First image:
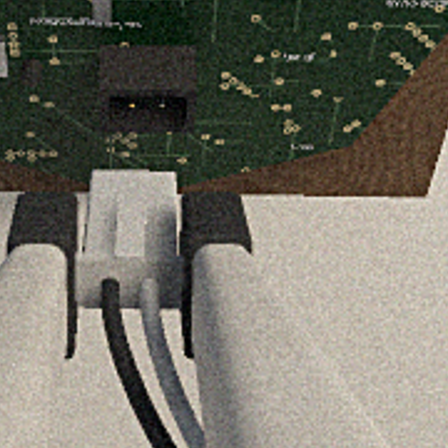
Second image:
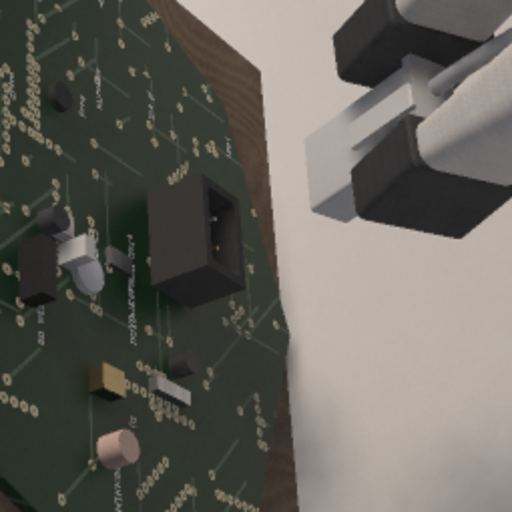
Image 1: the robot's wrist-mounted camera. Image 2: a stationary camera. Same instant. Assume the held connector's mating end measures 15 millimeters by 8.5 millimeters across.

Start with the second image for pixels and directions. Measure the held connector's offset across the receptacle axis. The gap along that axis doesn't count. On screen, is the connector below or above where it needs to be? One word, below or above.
above
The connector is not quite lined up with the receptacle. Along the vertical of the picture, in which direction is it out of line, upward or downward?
Upward
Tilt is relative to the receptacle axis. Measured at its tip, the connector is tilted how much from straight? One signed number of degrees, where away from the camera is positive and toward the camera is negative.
+17.4°
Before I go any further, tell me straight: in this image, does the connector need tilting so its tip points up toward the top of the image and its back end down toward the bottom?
Yes
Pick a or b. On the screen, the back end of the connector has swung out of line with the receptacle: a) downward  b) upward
b
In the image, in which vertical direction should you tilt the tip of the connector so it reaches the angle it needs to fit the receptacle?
Up
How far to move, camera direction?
7 mm away from the camera.
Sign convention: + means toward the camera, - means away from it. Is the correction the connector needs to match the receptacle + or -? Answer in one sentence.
The correction is -.
